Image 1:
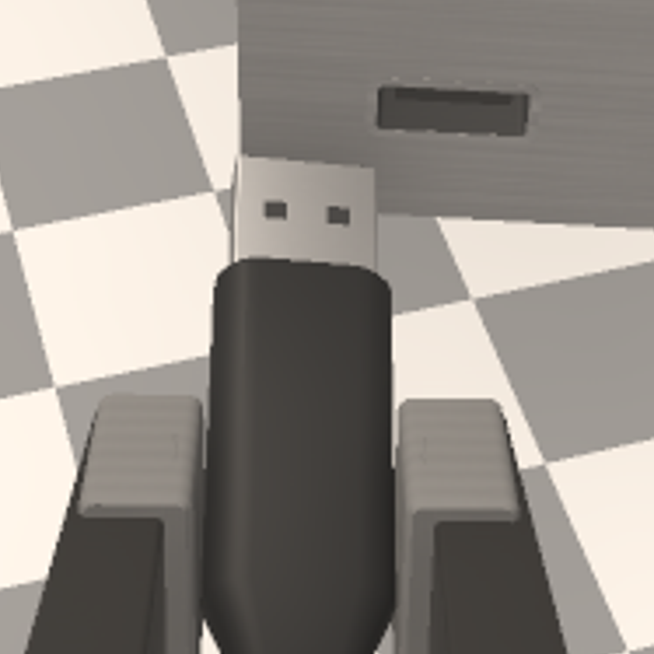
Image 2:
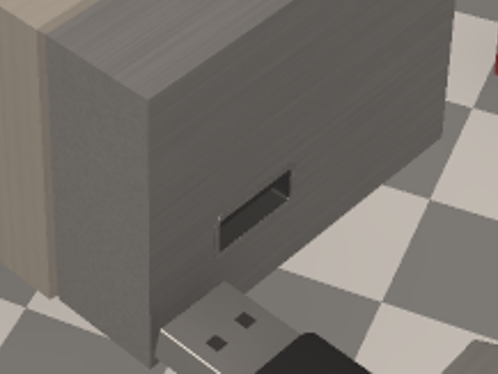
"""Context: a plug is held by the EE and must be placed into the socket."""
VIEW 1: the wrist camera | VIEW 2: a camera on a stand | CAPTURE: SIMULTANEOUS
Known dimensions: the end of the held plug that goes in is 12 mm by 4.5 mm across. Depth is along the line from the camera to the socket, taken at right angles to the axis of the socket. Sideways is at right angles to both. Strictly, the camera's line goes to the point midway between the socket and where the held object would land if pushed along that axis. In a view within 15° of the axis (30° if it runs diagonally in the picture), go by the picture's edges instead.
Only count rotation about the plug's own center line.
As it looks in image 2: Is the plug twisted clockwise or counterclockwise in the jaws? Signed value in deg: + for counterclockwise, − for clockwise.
-7
